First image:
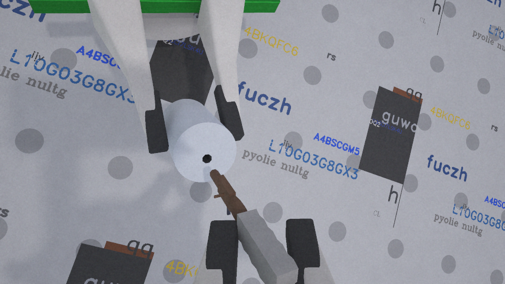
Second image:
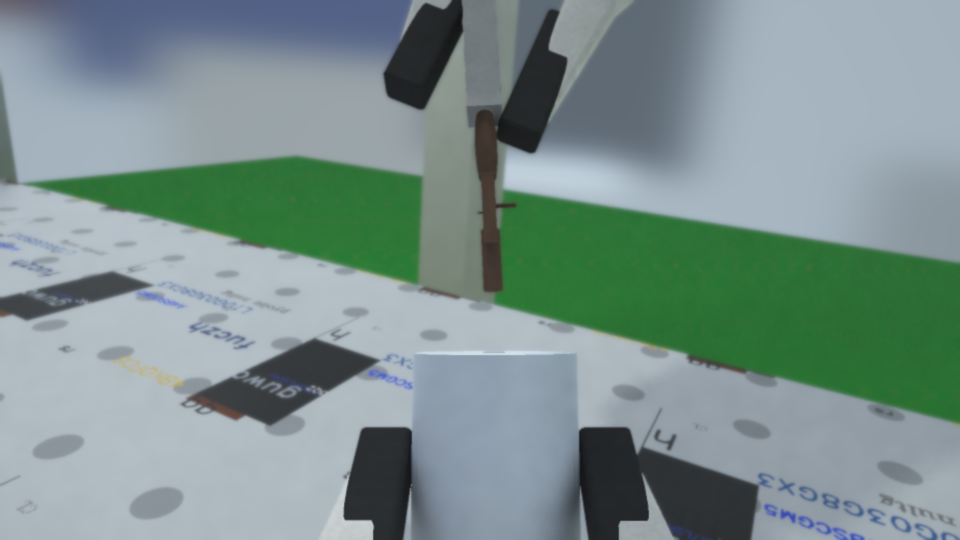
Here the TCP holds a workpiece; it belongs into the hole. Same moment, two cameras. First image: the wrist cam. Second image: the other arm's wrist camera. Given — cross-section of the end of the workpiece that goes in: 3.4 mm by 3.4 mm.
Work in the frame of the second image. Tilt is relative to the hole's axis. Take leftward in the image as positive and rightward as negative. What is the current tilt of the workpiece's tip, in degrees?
-3°
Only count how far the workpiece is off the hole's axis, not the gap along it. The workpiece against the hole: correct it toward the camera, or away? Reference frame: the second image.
toward the camera
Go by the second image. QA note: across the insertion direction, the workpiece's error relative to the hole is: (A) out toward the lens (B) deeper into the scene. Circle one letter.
B
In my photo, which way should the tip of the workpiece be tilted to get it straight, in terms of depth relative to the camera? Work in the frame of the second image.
Away from the camera
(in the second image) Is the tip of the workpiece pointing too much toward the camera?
Yes
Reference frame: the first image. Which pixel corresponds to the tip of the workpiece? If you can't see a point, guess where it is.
[213, 173]
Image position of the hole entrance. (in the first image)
[207, 158]
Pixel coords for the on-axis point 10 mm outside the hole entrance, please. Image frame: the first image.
[213, 168]
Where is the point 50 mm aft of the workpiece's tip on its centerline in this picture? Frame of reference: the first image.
[272, 263]
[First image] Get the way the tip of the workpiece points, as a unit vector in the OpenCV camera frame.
[-0.42, -0.39, 0.82]
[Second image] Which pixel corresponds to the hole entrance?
[493, 352]
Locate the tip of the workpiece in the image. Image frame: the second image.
[493, 290]
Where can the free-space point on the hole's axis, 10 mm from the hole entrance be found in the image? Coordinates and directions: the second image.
[492, 293]
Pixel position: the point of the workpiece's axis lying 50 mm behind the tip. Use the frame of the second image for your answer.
[480, 32]
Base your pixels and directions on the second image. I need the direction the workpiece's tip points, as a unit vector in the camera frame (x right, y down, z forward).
[0.05, 0.98, -0.20]
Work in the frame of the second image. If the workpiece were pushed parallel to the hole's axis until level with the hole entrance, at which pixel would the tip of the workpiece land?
[493, 352]
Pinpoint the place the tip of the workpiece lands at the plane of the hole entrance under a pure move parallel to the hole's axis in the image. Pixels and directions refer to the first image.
[207, 162]
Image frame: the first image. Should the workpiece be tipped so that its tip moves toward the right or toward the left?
Its tip should move toward the right.
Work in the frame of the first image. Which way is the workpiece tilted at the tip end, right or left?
Left
